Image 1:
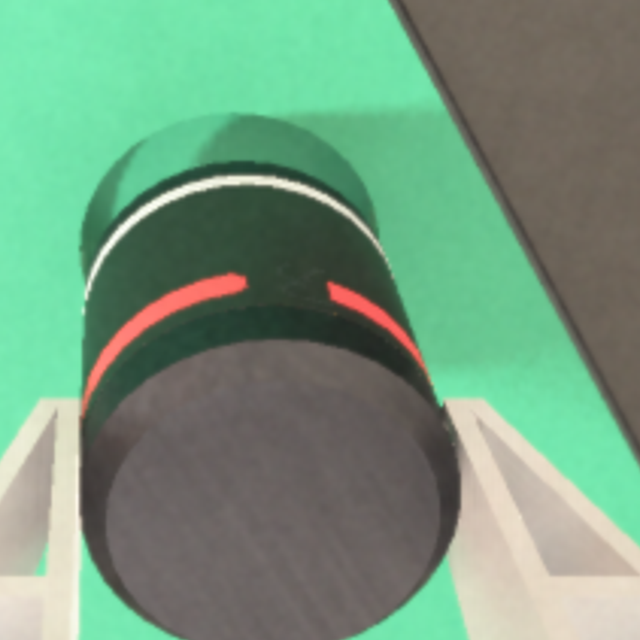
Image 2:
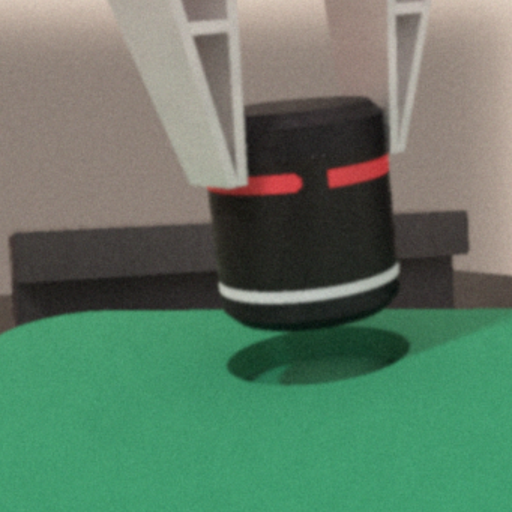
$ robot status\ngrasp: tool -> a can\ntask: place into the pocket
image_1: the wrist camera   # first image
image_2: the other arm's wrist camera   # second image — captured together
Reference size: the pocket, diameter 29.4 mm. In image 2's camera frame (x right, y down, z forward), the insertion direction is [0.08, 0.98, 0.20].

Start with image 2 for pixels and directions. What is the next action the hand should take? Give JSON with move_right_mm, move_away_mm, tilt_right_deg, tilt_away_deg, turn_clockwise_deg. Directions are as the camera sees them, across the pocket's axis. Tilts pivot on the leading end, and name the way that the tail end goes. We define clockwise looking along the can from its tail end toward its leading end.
{"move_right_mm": 0.1, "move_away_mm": -0.2, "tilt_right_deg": 0, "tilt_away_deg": 0, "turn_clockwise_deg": 0}
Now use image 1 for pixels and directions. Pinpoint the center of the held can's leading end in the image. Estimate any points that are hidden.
(235, 287)
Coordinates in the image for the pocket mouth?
(229, 249)
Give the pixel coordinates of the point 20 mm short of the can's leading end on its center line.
(256, 418)
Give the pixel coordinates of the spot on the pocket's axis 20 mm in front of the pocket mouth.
(247, 367)
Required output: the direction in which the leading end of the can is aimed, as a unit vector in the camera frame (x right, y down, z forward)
[0.00, -0.34, 0.94]
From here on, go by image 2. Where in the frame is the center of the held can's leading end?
(313, 309)
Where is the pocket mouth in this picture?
(319, 353)
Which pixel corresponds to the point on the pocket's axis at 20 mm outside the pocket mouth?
(305, 231)
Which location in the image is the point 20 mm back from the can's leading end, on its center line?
(299, 185)
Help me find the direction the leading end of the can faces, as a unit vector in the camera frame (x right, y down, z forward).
[0.09, 0.98, 0.20]
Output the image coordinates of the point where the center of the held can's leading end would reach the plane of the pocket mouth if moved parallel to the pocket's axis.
(318, 353)
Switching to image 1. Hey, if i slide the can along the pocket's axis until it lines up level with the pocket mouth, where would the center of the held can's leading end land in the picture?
(229, 247)
